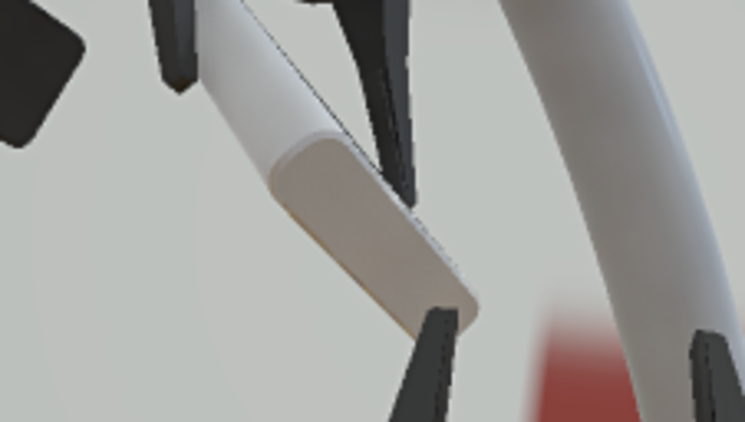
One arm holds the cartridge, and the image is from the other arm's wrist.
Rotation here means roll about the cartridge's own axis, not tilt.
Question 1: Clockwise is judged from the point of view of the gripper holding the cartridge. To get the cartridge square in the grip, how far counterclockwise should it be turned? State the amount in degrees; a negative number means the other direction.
-15
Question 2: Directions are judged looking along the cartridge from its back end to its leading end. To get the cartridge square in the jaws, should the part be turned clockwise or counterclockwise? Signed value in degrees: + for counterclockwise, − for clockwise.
-15
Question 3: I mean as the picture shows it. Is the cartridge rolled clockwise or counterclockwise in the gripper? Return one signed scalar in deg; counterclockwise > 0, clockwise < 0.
-15
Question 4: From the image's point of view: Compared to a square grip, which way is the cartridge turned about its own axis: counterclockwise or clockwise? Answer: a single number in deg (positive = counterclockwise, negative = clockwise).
-15
